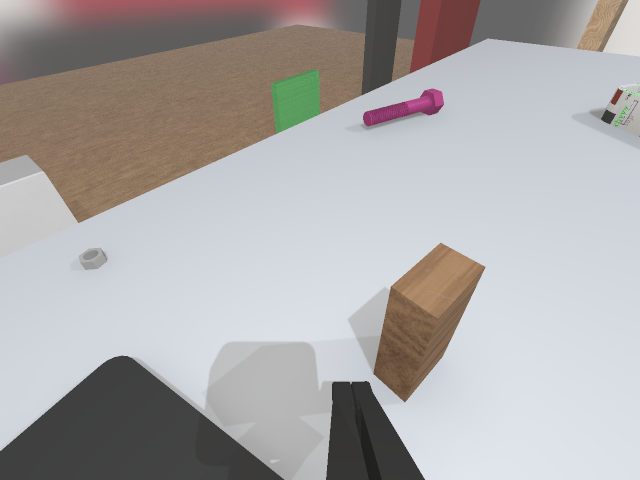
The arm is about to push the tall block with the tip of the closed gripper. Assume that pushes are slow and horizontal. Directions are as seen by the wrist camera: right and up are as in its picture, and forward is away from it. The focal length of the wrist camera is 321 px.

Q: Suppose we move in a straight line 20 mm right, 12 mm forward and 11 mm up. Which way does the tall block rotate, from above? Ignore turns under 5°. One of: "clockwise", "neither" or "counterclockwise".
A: neither

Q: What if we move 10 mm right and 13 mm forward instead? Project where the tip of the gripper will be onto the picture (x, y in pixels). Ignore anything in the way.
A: [371, 384]
